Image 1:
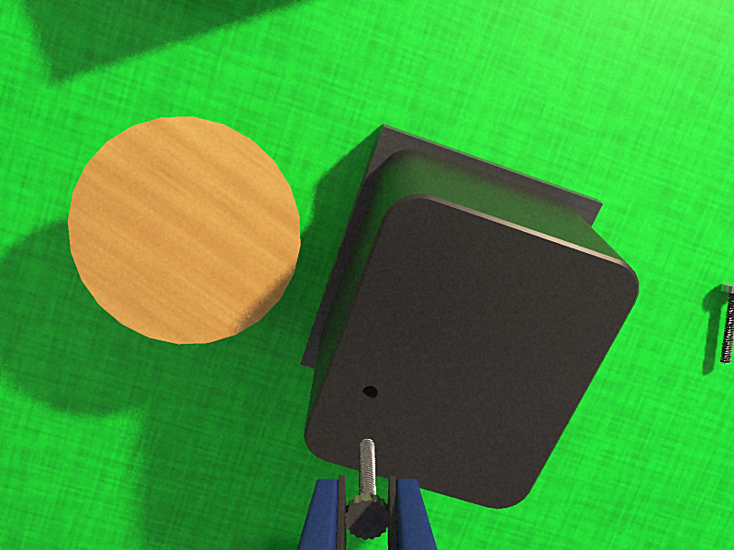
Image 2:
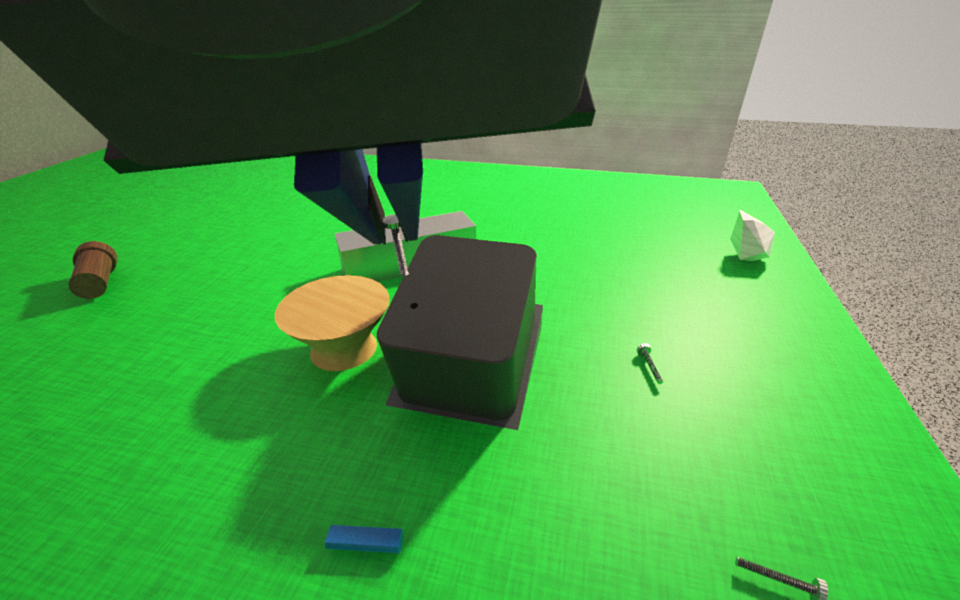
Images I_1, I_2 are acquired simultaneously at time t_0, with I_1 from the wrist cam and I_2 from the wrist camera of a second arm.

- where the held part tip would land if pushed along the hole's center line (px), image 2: [413, 306]
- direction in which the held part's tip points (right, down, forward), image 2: [0.07, 0.77, 0.63]
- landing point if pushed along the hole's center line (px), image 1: [368, 393]
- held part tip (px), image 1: [367, 445]

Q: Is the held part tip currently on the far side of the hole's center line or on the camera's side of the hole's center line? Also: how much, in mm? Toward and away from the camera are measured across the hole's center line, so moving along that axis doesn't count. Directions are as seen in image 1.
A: 0.1 mm to the far side

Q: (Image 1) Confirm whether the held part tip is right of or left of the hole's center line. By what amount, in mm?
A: 0.4 mm left

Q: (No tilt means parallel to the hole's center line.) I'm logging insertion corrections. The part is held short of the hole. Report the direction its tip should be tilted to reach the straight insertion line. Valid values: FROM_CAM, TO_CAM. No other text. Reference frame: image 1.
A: TO_CAM

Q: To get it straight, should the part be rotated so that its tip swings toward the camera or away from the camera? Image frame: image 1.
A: Toward the camera
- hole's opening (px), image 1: [370, 392]
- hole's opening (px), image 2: [414, 305]
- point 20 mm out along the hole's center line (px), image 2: [404, 270]
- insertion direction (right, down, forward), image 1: [0.01, -0.38, 0.92]
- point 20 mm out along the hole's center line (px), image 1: [369, 450]
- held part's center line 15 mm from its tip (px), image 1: [367, 489]
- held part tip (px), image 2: [404, 274]
